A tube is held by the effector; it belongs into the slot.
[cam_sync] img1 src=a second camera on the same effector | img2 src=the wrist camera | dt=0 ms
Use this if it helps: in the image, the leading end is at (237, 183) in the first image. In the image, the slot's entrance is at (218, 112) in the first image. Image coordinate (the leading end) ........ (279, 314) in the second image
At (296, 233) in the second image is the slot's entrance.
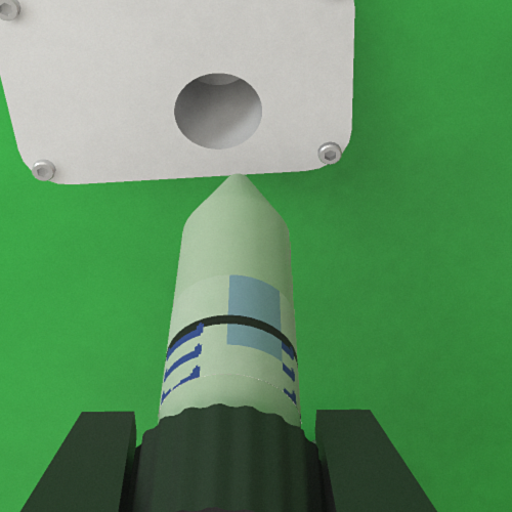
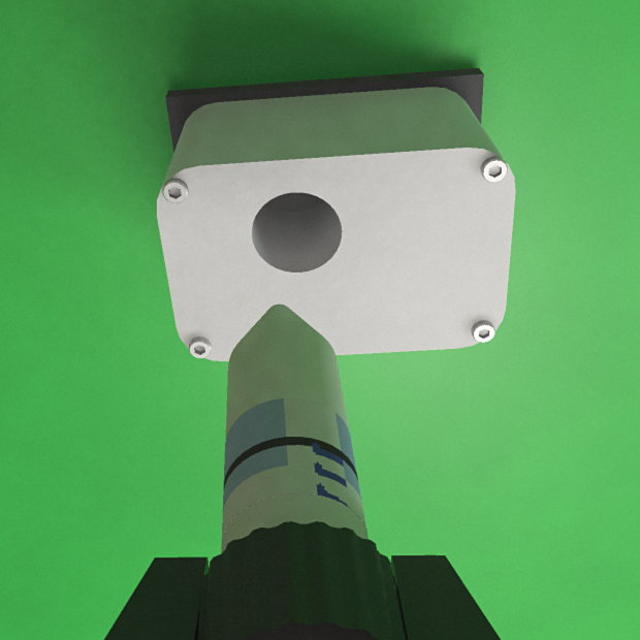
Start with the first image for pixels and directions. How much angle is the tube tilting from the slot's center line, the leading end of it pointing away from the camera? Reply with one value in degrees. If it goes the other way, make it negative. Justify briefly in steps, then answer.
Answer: Leading end at (237, 183)
50 mm back along its center line: (230, 377)
If it were straight, that would be at (247, 377)
The difference has a component of 0.1 px away from the camera
At about 4.56 px/mm, that's 0.1 / 4.56 = 0.0 mm
Its rear end leans asin(0.0 / 50) = 0° that way
So: 0
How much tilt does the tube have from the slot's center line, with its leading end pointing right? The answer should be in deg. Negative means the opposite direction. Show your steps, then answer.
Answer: Leading end at (237, 183)
50 mm back along its center line: (230, 377)
If it were straight, that would be at (247, 377)
The difference has a component of 16.1 px left
At about 6.66 px/mm, that's 16.1 / 6.66 = 2.4 mm
Its rear end leans asin(2.4 / 50) = 3° that way, so its leading end points right
So: 3
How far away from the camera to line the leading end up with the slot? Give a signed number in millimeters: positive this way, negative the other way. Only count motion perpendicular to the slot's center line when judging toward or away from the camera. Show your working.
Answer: The first image: leading end at (237, 183), slot at (218, 112)
The second image: leading end at (279, 314), slot at (296, 233)
Let g be the gap along the axis, d the offset away from the first image's camera, and s the offset to the right in the first image
s ≈ 4.0 mm
In the first image it looks 14.8 mm out along the axis: 0.5 g + 0.87 d - 0.02 s = 14.8
In the second image it looks 16.4 mm out along the axis: 0.46 g - 0.89 d + 0.01 s = 16.4
Solving: g = 32.5 mm, d = -1.6 mm
So: 1.6
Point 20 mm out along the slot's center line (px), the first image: (218, 157)
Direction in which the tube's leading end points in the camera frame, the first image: [0.06, -0.51, 0.86]
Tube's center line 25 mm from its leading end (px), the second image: (284, 392)
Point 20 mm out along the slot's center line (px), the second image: (297, 275)
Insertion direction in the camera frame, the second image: [0.01, -0.49, 0.87]
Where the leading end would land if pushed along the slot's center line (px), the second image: (280, 240)
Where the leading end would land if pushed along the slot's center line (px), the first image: (234, 106)
